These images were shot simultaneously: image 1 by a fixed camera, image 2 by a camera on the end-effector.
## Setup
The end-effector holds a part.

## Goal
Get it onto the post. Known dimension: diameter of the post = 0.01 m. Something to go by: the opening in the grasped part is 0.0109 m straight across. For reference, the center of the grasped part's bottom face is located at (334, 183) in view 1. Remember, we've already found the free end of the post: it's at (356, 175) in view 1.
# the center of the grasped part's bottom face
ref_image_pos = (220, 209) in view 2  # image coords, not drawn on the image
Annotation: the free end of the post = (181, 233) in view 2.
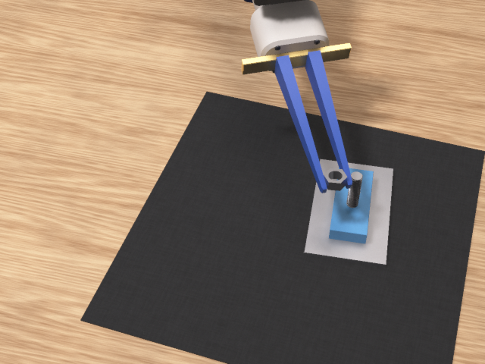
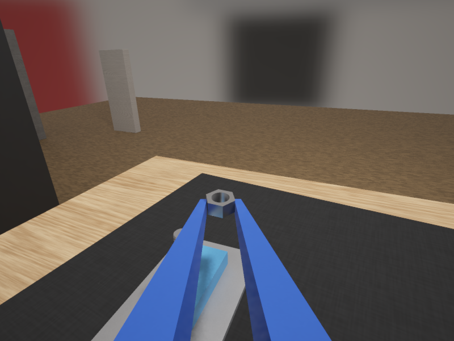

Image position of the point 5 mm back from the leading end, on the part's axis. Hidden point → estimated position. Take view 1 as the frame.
(335, 178)
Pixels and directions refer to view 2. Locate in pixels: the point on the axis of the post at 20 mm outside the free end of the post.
(178, 202)
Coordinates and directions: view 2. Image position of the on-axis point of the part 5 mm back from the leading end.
(220, 202)
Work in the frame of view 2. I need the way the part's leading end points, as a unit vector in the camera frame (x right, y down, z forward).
[0.00, 0.89, 0.46]
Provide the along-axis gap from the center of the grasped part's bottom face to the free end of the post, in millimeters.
8.0 mm
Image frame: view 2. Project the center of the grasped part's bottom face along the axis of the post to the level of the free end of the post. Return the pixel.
(220, 220)
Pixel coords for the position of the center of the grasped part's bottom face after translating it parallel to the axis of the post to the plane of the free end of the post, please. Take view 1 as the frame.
(333, 190)
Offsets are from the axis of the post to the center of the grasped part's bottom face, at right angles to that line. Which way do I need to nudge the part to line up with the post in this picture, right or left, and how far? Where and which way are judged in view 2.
Left, 23.6 mm
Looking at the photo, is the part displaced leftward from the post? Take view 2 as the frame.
No
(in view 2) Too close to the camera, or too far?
Too far.
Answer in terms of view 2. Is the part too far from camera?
Yes
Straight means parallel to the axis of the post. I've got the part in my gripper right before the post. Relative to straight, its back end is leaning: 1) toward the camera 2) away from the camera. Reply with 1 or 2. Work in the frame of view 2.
1
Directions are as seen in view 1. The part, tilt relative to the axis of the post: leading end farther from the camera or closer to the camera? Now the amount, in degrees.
Closer, 3°
